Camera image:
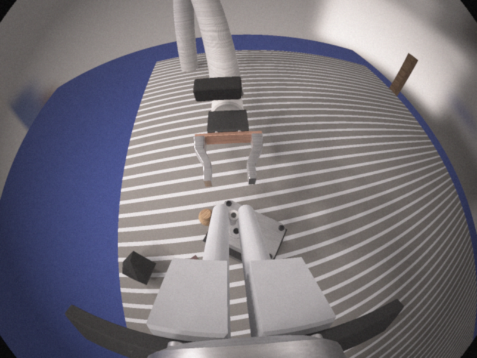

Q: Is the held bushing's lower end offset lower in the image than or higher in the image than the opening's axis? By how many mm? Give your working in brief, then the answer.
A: Lower end at [232, 222], opening at [236, 231]
Gap along the axis ≈ 37.8 mm
Pushed straight in, it lands at [232, 231]
Its miss has a component of 0.1 px down in the image
Scale that way ≈ 0.9 px/mm
Offset = 0.1 / 0.9 = 0.1 mm
Answer: Lower, 0.1 mm

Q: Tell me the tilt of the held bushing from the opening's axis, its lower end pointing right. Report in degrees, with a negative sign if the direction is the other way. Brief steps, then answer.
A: Lower end at [232, 222]
20 mm back along its center line: [233, 215]
If it were straight, that would be at [232, 215]
The difference has a component of 1.1 px right
At about 1.31 px/mm, that's 1.1 / 1.31 = 0.8 mm
Its back end leans asin(0.8 / 20) = 2° that way, so its lower end points left
Answer: -2

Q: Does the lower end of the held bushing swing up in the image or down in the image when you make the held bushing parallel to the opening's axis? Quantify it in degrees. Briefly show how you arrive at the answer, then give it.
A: Lower end at [232, 222]
20 mm back along its center line: [233, 215]
If it were straight, that would be at [232, 215]
The difference has a component of 0.0 px down in the image
At about 1.25 px/mm, that's 0.0 / 1.25 = 0.0 mm
Its back end leans asin(0.0 / 20) = 0° that way
Answer: 0 degrees
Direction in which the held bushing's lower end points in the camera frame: [-0.06, 0.48, 0.88]
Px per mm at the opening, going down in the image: 0.9
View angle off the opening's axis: 12 degrees
